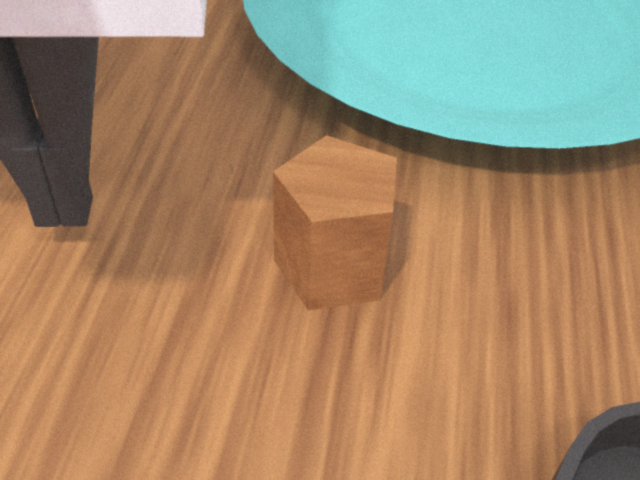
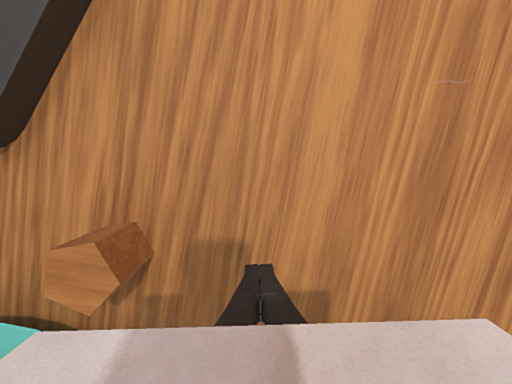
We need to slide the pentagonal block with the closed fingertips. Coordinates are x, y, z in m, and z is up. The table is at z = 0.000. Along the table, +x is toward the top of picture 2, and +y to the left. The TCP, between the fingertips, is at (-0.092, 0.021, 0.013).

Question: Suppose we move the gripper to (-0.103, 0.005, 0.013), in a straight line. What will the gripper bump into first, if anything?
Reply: Nothing

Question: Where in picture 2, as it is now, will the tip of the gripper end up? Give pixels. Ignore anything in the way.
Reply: (285, 293)

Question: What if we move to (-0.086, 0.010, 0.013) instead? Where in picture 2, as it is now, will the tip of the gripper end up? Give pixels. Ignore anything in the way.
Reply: (278, 266)
